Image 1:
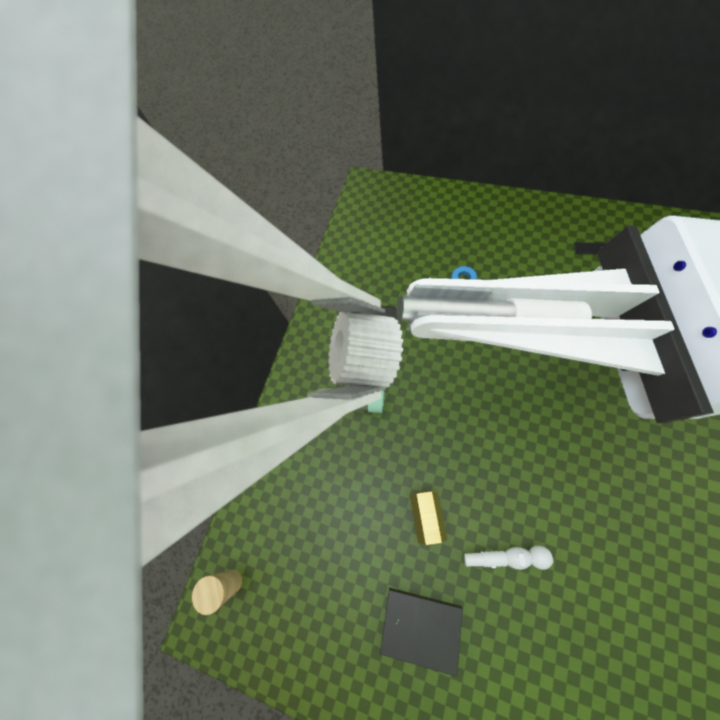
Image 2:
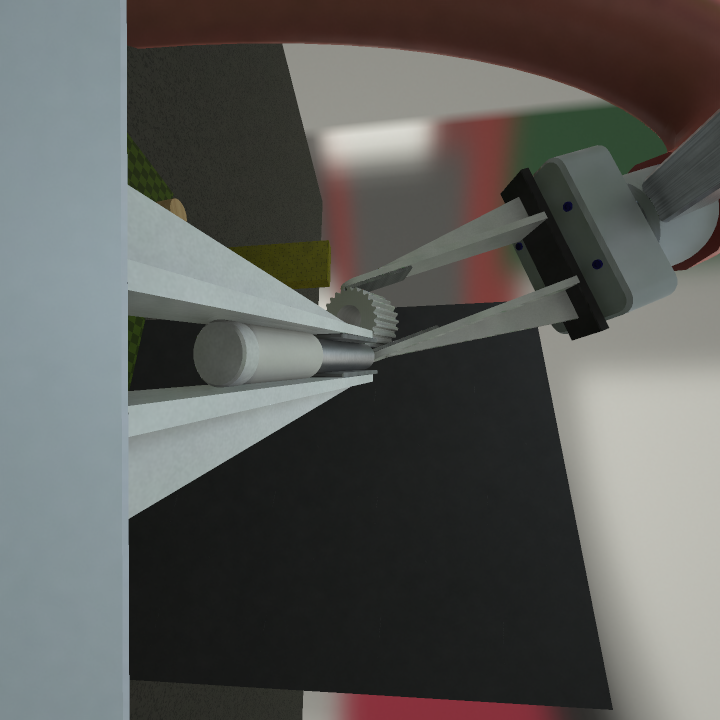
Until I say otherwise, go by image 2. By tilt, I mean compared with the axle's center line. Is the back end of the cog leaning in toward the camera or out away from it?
toward
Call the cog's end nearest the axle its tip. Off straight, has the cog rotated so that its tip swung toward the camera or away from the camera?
Away from the camera
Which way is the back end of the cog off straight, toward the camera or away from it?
Toward the camera, by 10.3°.
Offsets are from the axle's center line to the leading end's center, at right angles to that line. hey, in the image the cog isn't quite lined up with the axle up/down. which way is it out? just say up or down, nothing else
up
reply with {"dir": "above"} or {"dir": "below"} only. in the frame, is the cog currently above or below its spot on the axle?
{"dir": "above"}
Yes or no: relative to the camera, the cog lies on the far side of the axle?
Yes
